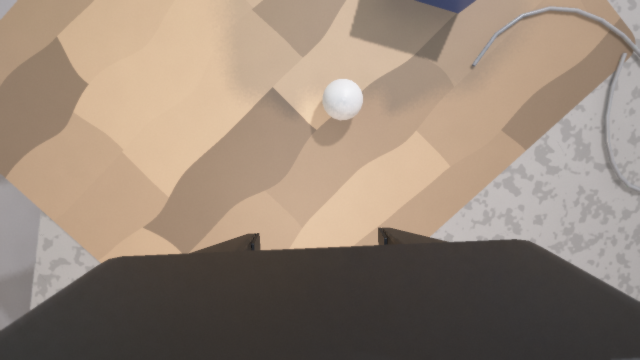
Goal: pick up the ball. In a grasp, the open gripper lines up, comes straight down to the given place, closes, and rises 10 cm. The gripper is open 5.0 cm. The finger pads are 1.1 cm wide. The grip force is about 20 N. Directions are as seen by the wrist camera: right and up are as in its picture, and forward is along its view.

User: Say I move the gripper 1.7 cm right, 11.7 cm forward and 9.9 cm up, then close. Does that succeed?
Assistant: No.
